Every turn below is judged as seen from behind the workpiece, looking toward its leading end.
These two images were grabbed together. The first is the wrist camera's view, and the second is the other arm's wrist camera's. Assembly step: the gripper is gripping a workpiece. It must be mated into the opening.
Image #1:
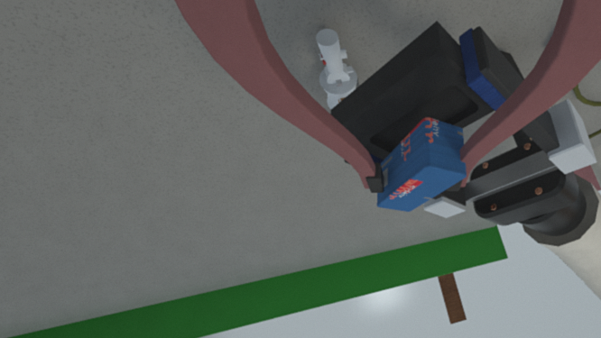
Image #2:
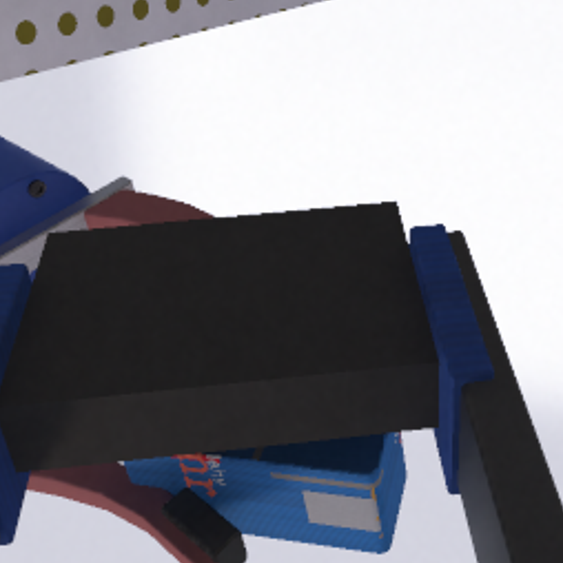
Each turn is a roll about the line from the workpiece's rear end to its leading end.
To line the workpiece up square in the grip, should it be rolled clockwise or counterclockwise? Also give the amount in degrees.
counterclockwise, 29°
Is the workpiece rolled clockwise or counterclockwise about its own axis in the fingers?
clockwise
